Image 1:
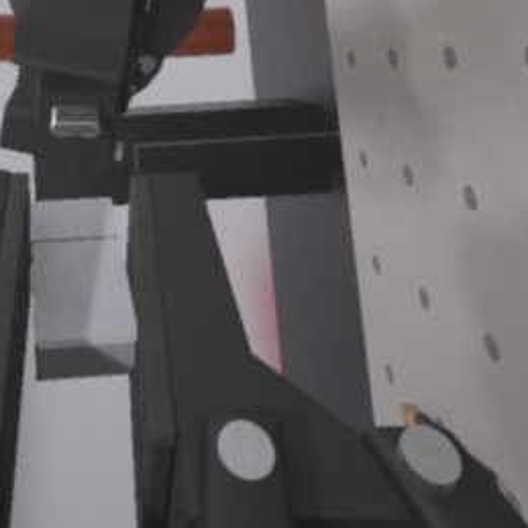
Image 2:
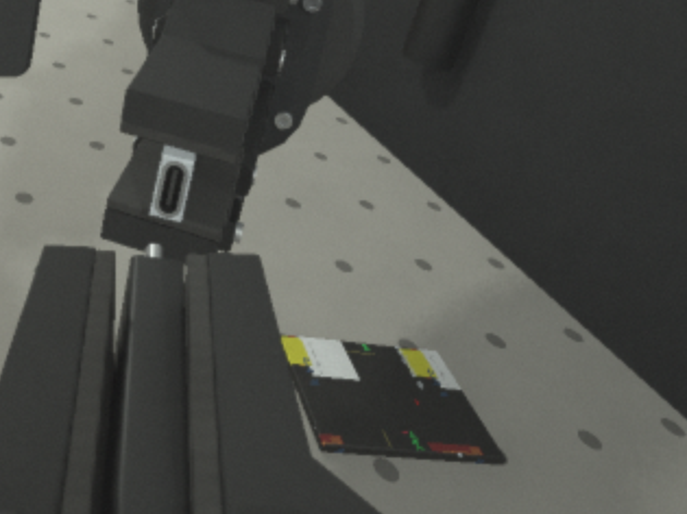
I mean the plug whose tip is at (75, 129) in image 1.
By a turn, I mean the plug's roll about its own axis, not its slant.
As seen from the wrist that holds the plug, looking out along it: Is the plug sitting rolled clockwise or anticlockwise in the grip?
Clockwise
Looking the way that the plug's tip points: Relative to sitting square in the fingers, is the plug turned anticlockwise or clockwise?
Clockwise
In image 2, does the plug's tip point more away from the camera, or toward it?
Away
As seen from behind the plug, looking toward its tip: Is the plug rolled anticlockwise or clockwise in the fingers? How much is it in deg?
Clockwise, 7°
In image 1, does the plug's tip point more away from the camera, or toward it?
Toward
